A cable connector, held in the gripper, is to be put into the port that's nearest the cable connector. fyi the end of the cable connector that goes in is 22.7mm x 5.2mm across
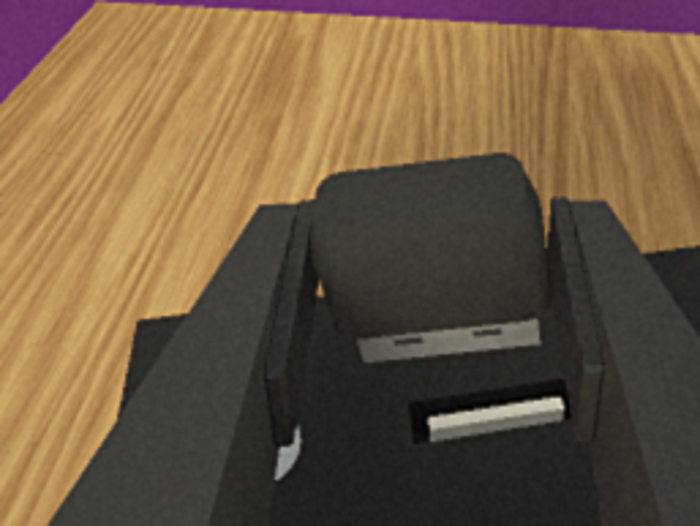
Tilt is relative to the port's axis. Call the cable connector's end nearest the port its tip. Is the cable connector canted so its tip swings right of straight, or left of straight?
Right
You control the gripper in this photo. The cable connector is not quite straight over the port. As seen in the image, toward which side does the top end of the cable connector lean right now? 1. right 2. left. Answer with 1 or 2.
2
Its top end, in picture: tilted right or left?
left
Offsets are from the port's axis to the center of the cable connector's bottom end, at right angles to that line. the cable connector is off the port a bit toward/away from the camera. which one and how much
away, 2.6 mm
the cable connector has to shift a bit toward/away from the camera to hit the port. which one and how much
toward, 2.6 mm
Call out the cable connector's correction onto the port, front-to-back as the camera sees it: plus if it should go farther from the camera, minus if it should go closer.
-2.6 mm
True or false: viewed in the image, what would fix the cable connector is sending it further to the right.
True
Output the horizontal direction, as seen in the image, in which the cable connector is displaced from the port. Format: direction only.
left
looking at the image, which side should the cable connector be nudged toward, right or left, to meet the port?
right
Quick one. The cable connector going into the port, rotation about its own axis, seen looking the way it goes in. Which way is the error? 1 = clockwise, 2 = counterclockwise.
1
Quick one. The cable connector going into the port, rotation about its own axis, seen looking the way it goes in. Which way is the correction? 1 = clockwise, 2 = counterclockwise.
2
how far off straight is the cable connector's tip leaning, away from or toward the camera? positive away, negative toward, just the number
+4°
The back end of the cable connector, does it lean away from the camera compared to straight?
No
